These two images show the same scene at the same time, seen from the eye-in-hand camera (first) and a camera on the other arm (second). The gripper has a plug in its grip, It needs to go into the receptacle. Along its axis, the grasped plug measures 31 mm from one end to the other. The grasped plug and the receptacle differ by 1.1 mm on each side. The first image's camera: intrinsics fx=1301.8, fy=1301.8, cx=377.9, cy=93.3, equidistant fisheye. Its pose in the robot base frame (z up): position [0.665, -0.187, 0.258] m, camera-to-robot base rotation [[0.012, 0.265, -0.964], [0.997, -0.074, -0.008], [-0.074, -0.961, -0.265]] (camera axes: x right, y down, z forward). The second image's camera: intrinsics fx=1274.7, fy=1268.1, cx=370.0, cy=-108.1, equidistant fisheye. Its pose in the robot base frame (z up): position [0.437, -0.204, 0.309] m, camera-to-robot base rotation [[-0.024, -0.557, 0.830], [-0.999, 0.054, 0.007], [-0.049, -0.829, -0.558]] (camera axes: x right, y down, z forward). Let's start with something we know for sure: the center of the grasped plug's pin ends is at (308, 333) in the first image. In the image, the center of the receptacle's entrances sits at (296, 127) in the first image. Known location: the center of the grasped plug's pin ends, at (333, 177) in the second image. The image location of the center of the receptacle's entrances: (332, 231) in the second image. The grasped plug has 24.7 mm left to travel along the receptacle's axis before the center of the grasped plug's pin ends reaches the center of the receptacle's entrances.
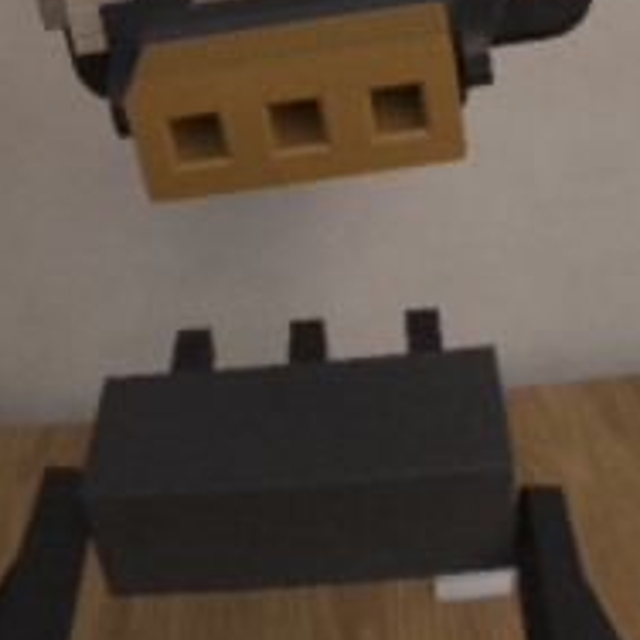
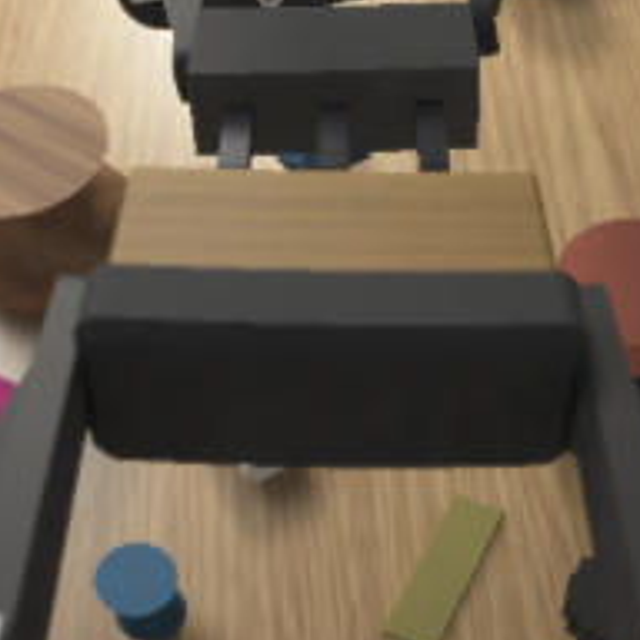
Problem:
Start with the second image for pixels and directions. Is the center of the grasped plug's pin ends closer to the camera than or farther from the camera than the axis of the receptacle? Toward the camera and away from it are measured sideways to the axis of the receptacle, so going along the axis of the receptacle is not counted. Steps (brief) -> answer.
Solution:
The second image: leading end at (333, 177), receptacle at (332, 231)
The first image: leading end at (308, 333), receptacle at (296, 127)
Let g be the gap along the axis, d the offset away from the second image's camera, and s the offset to the right in the second image
s ≈ 0.0 mm
In the second image it looks 6.5 mm out along the axis: 0.64 g - 0.77 d = 6.5
In the first image it looks 21.5 mm out along the axis: 0.45 g + 0.87 d + 0.22 s = 21.5
Solving: g = 24.6 mm, d = 12.0 mm
Answer: Farther
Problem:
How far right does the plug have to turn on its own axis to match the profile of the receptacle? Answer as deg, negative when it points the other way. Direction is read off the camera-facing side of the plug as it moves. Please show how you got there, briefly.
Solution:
Across its leading end, its midline runs from (217, 179) to (450, 173)
Matched to the receptacle, that would run from (217, 174) to (450, 178)
So it's rolled about 3° left
Answer: 3
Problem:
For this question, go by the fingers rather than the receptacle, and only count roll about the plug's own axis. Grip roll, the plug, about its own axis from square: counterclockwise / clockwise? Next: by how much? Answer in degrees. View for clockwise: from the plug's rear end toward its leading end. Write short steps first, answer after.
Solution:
Across its leading end, its midline runs from (217, 179) to (450, 173)
Square in the fingers, that would run from (220, 193) to (448, 159)
So it's rolled about 9° counterclockwise
Answer: 9° counterclockwise
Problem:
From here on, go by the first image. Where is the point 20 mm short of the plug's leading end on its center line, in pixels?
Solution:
(304, 457)
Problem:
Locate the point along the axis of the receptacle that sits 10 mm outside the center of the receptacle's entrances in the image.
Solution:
(293, 167)
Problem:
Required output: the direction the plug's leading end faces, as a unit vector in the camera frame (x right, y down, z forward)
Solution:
[-0.02, -0.42, 0.91]
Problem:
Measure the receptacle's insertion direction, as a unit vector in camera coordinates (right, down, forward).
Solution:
[-0.02, -0.42, 0.91]
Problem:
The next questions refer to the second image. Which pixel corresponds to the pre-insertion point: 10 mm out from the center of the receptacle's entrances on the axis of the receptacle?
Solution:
(333, 170)
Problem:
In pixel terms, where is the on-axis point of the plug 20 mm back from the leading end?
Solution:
(335, 86)
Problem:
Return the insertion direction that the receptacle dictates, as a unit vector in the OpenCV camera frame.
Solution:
[0.02, 0.41, -0.91]
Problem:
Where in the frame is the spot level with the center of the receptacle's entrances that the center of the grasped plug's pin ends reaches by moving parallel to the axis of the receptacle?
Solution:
(331, 319)
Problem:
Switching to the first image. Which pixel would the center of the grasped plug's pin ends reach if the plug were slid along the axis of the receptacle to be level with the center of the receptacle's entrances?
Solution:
(313, 215)
